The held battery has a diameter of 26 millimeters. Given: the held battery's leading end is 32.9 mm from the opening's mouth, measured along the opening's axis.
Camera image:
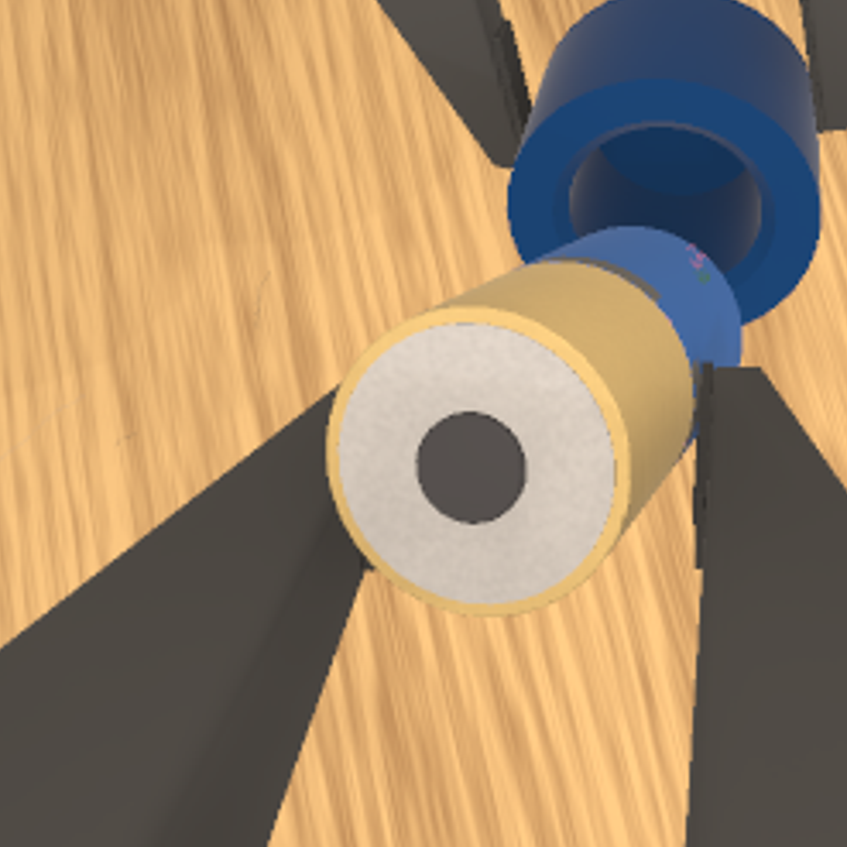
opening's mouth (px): (664, 218)
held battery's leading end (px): (635, 334)
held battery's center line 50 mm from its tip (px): (474, 465)
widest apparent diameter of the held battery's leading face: 220 px
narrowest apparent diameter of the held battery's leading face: 208 px
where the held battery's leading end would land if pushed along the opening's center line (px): (658, 185)
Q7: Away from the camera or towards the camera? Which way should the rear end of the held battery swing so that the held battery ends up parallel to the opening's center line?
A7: away
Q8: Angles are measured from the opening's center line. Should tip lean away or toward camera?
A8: toward
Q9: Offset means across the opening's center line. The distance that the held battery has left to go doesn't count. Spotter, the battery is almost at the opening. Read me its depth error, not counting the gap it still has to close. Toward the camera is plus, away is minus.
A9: +5.3 mm
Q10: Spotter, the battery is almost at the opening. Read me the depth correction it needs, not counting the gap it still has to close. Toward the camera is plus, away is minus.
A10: -5.3 mm
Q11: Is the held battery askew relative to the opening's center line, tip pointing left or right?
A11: right
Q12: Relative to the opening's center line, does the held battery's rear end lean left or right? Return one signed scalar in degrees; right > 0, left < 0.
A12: -13
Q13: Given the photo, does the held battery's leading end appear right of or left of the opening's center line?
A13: left
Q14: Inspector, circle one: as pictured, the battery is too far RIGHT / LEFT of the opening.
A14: Left
